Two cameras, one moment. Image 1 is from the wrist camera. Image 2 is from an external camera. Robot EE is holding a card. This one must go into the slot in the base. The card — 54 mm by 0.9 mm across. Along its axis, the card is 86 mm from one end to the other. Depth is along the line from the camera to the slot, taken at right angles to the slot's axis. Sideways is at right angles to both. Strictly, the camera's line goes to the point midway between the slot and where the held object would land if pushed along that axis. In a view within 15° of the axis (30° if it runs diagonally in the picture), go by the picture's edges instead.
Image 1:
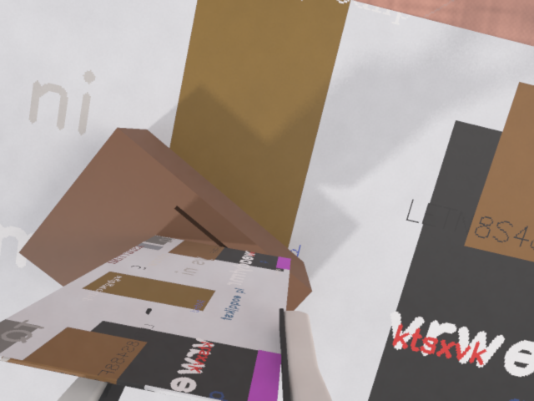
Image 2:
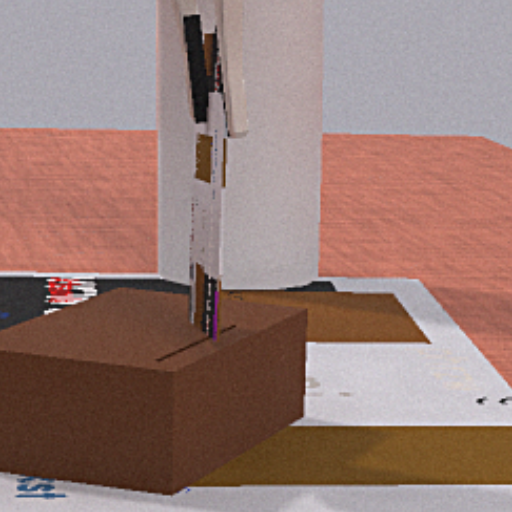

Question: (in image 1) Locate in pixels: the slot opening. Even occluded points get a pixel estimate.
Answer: (229, 251)
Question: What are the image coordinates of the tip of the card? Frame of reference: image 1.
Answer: (222, 247)
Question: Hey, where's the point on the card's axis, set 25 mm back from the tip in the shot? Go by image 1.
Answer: (205, 267)
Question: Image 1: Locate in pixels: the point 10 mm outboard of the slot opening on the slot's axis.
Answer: (226, 259)
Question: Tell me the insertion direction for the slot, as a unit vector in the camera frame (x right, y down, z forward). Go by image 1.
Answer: [0.00, -0.17, 0.99]
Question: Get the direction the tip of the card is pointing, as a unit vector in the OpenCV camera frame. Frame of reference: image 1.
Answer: [0.09, -0.12, 0.99]
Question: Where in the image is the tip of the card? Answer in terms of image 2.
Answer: (203, 331)
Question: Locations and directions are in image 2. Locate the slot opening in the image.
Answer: (197, 342)
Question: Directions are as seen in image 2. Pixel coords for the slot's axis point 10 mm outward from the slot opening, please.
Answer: (198, 309)
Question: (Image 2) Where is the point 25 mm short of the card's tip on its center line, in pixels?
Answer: (206, 245)
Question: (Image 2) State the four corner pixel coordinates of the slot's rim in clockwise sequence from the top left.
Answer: (154, 360), (231, 325), (237, 326), (160, 361)
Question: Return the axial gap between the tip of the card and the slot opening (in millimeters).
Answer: 2.9
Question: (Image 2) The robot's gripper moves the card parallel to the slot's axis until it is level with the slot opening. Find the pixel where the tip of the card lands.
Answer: (202, 340)
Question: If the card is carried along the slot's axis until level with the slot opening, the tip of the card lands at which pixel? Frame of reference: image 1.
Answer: (222, 245)
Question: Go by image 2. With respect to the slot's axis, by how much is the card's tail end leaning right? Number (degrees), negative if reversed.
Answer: 1
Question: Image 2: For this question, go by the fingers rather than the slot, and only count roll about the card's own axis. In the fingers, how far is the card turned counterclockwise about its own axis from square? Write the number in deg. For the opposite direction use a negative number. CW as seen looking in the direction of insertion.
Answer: -9
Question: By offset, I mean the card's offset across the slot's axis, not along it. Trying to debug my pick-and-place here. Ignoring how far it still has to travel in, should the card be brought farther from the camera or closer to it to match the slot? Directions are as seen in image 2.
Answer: Closer
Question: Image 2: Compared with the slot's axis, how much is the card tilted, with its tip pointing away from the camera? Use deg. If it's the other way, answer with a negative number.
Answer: -6
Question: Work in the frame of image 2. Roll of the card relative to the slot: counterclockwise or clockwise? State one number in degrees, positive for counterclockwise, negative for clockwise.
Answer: 33
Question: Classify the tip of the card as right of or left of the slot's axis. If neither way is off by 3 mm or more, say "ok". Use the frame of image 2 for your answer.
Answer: ok
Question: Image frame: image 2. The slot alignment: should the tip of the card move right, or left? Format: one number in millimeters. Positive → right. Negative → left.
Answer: -1.5
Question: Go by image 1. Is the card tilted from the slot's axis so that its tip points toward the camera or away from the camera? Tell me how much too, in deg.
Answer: 1 degree away
